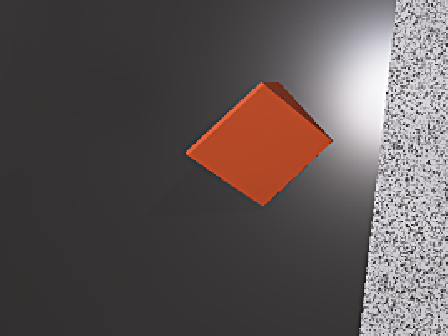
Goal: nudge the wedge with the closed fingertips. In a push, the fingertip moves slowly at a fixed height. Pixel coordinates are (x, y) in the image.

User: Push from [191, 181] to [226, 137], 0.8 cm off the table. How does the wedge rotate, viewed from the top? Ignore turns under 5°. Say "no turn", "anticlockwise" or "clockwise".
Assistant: clockwise
